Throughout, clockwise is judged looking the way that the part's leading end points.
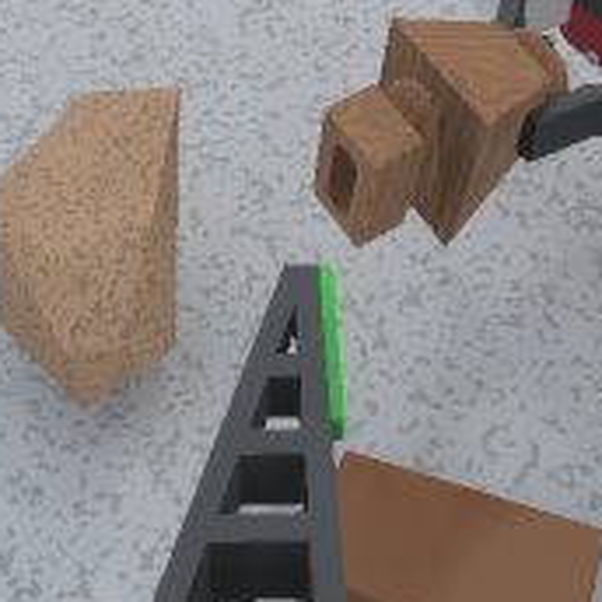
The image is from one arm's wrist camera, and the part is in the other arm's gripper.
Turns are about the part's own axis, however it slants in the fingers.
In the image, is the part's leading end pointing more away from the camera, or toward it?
toward

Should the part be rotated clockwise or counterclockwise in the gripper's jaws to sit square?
clockwise

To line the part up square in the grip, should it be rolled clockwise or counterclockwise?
clockwise
